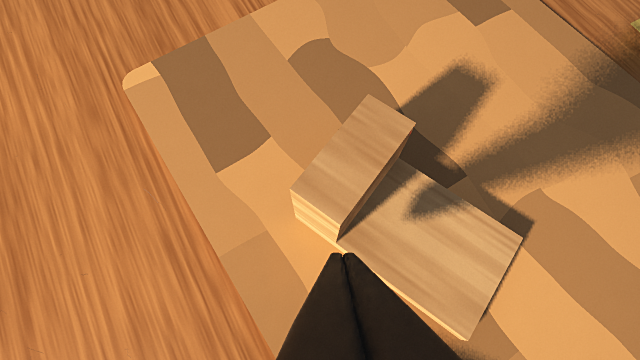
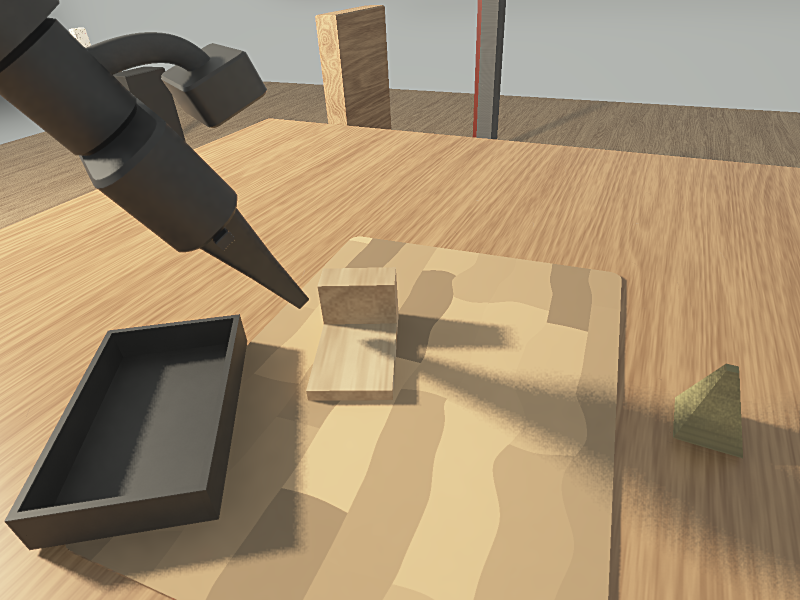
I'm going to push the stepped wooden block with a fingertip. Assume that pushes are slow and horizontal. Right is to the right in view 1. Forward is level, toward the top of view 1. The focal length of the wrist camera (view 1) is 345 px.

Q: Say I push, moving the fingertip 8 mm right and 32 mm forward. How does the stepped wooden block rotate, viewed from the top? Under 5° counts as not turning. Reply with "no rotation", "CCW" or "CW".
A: CW

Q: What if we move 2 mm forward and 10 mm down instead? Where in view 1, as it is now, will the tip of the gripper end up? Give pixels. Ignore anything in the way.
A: (340, 262)

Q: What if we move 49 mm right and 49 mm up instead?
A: (540, 239)
